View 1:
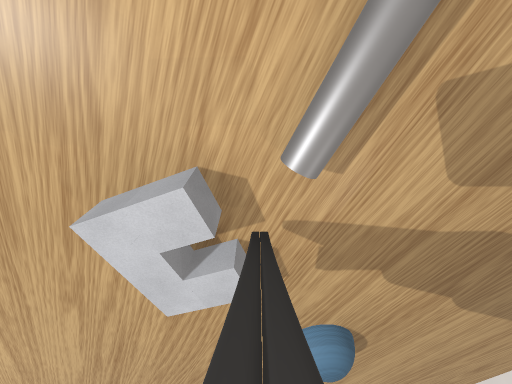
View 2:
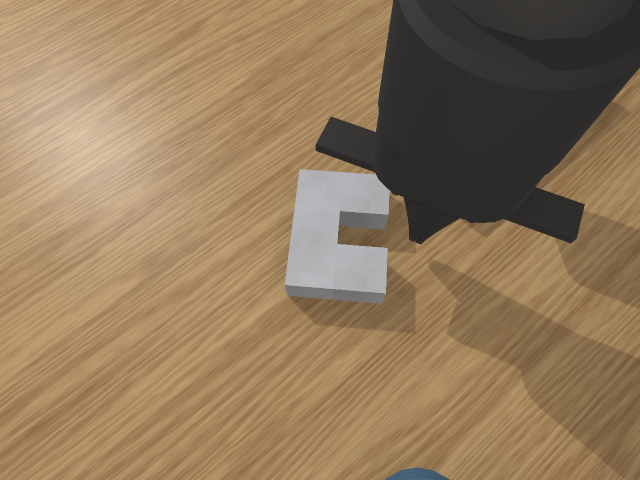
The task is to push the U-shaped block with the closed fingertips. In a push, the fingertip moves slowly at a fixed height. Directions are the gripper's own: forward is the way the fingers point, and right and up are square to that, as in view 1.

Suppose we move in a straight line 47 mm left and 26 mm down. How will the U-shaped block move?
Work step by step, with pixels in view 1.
The push goes from (259, 234) to (176, 271).
In view 1, it goes mostly left.
The center of mass is at (176, 252). Projected to the push's height, it's at (174, 257).
The push's line passes below the center of mass.
Pushing left, below the center of mass, turns it clockwise.
Answer: It slides, and turns clockwise by about 15° (seen from above).
